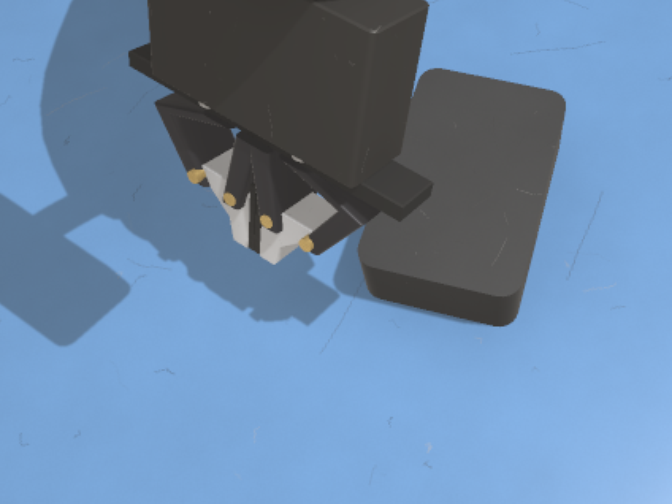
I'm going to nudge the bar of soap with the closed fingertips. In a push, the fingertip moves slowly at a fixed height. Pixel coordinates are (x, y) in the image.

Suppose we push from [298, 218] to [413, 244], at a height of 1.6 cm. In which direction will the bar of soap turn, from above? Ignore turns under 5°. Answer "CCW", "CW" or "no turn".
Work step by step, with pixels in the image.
In the image, it goes mostly right.
The center of mass is at [467, 192].
The push's line passes below the center of mass.
Pushing right, below the center of mass, turns it counterclockwise.
Answer: CCW
